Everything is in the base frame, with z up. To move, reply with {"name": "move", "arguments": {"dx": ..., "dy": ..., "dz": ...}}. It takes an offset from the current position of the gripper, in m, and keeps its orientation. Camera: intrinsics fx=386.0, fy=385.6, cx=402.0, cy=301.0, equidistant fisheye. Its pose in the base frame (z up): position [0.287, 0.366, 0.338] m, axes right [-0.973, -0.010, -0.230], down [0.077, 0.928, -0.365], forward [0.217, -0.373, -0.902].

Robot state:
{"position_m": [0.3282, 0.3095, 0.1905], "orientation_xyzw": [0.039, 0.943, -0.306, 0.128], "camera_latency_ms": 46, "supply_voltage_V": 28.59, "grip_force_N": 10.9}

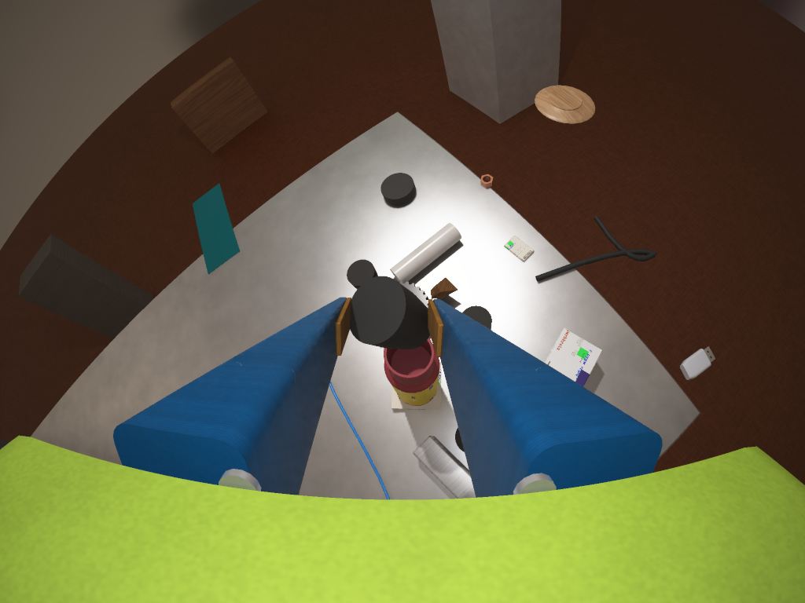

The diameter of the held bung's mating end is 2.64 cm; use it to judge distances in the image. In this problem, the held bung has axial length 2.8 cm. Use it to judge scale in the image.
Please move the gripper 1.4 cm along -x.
{"name": "move", "arguments": {"dx": -0.0140, "dy": 0.0000, "dz": 0.0000}}
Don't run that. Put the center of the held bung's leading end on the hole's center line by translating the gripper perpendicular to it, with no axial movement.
{"name": "move", "arguments": {"dx": 0.0045, "dy": -0.0015, "dz": 0.0007}}
